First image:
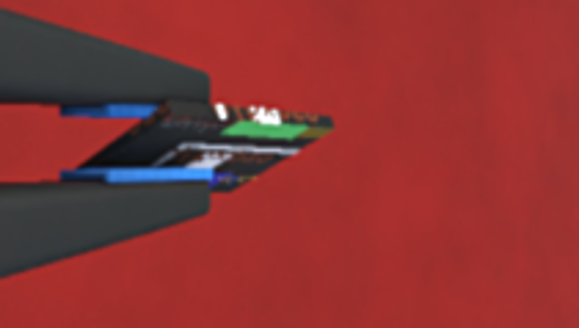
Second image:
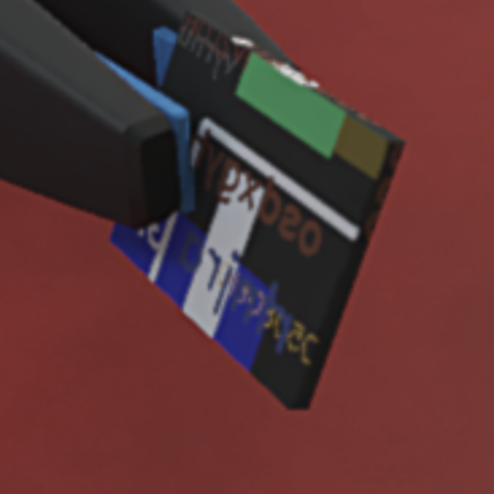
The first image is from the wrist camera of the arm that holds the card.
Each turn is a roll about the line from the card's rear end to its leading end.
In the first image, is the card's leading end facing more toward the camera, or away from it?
Away
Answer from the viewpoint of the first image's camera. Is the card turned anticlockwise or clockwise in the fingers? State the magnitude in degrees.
Anticlockwise, 25°
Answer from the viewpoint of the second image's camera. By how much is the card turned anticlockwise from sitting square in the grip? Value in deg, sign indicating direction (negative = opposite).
-25
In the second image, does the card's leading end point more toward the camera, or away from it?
Toward
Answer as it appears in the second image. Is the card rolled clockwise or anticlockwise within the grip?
Clockwise
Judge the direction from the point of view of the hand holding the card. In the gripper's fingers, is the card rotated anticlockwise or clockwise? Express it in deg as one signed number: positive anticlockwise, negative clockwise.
25
